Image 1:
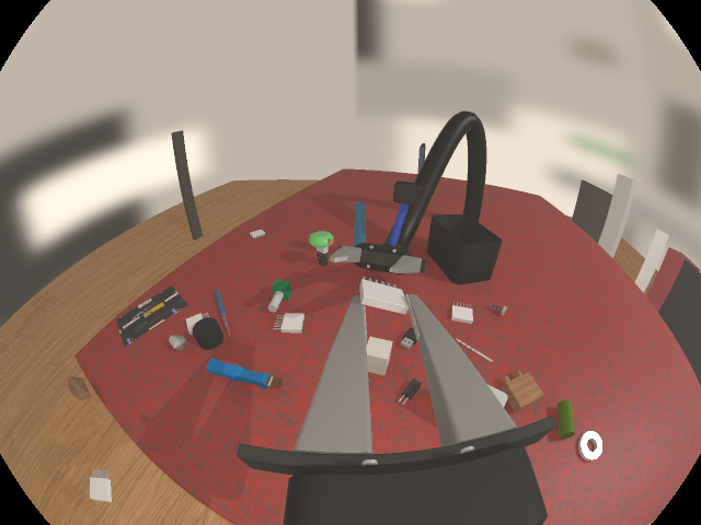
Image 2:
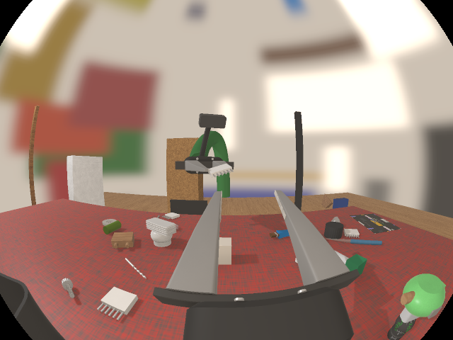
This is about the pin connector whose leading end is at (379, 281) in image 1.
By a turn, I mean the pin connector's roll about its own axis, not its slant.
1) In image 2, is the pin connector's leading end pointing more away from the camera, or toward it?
toward
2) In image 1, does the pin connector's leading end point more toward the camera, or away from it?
away
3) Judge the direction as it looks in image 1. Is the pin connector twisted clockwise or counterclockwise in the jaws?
clockwise
